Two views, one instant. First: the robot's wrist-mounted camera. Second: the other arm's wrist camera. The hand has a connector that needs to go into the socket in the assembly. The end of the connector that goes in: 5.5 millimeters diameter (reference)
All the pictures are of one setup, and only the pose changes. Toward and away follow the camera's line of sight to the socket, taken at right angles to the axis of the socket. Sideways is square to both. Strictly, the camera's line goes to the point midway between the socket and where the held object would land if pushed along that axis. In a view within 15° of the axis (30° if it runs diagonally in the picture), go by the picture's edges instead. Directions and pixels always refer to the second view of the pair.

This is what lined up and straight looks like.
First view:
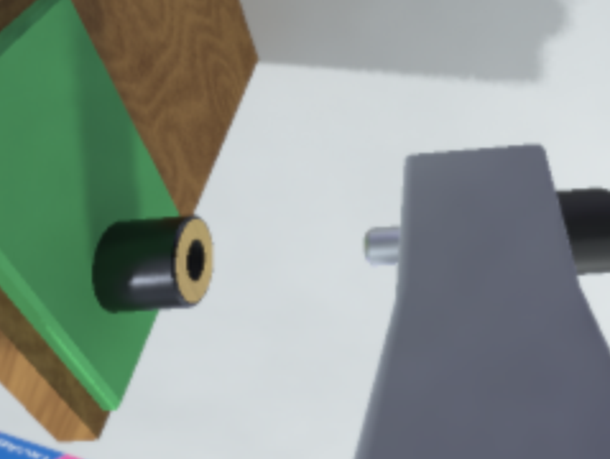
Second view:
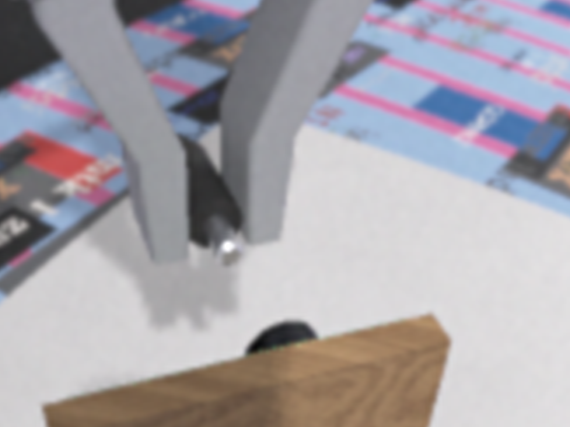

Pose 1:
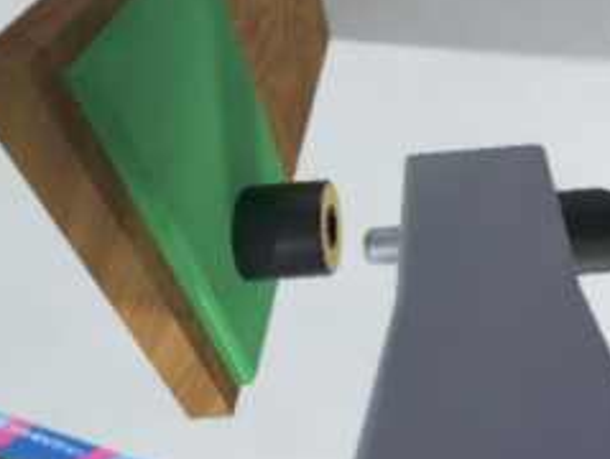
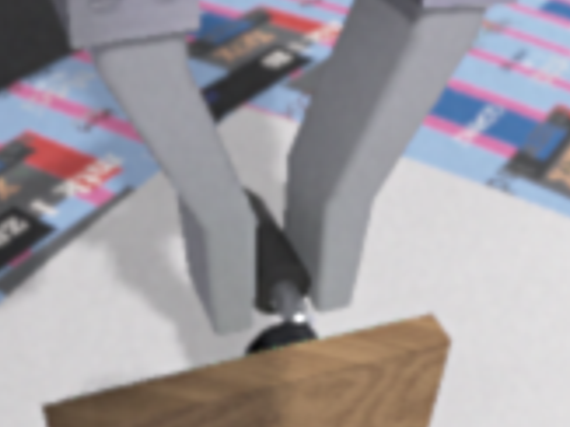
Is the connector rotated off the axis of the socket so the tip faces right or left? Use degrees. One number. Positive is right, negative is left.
0
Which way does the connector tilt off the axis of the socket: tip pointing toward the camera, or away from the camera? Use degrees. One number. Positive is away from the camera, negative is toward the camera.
0
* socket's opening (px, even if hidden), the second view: (280, 348)
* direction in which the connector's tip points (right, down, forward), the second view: [0.34, 0.69, -0.63]
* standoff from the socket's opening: 3.9 mm

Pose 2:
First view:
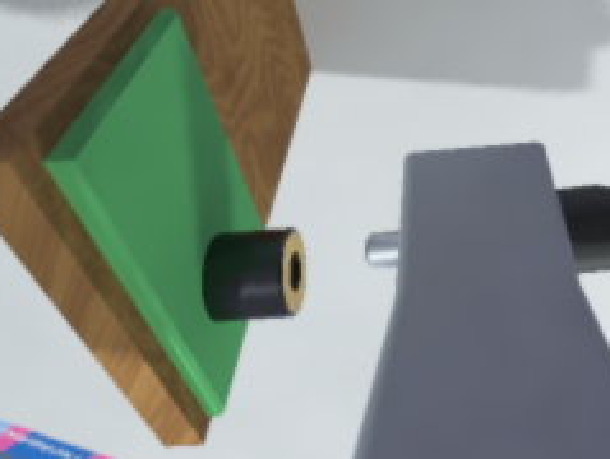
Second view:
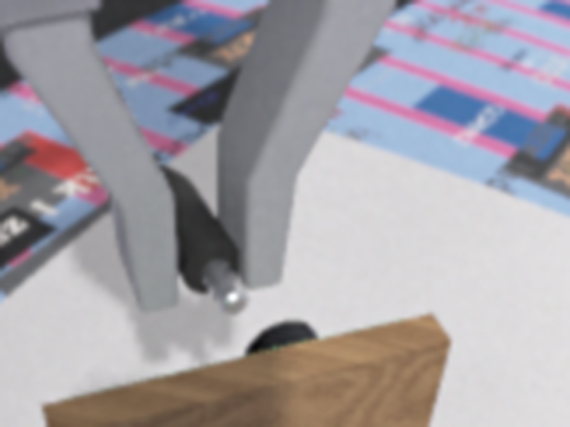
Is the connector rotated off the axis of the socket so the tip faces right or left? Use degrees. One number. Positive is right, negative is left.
5
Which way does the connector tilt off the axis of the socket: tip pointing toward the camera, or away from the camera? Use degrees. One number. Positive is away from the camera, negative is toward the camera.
4
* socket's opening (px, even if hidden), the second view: (280, 348)
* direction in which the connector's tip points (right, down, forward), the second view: [0.44, 0.69, -0.57]
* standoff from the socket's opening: 12.2 mm

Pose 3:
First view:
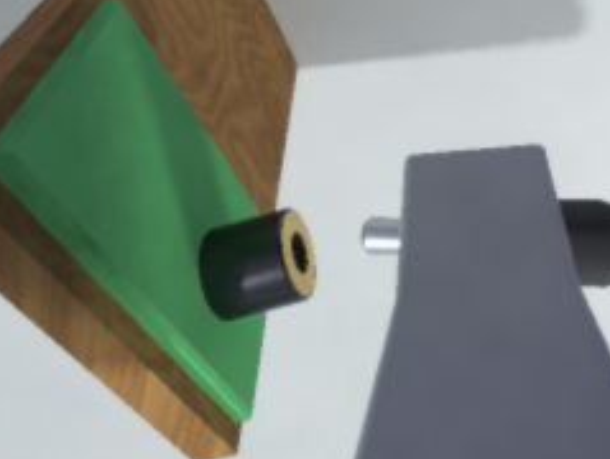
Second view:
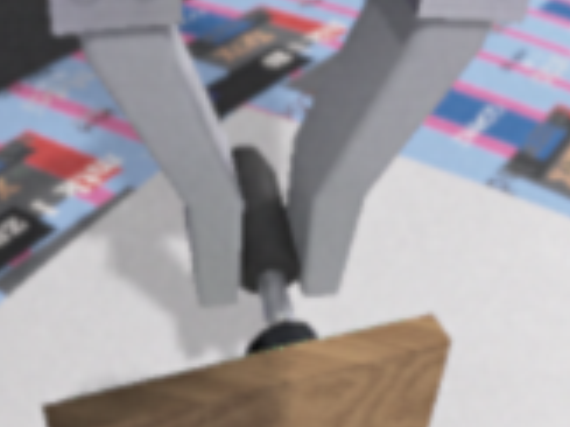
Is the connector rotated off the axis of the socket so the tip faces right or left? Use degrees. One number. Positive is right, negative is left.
-13
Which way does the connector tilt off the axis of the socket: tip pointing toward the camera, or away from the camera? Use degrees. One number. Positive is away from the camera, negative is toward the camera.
10
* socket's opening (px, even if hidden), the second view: (280, 348)
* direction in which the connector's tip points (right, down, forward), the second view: [0.18, 0.86, -0.47]
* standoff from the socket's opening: 8.8 mm

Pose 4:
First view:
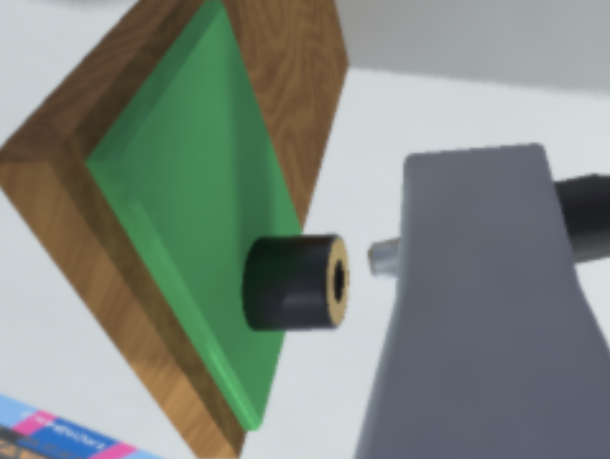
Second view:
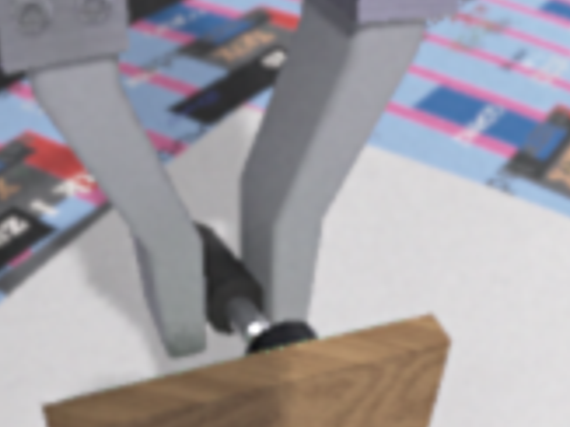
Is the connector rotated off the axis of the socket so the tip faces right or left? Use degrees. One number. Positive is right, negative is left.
7
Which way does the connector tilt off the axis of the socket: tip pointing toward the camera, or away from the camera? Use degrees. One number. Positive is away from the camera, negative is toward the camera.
-7
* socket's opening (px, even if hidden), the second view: (280, 348)
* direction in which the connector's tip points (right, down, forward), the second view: [0.41, 0.56, -0.72]
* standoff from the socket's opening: 4.9 mm
